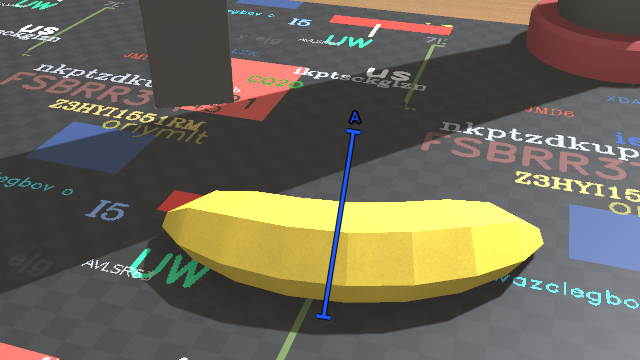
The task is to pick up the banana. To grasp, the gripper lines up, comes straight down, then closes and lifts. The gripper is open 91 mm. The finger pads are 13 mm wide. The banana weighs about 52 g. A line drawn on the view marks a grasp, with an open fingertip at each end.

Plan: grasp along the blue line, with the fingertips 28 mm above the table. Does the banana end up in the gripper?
No
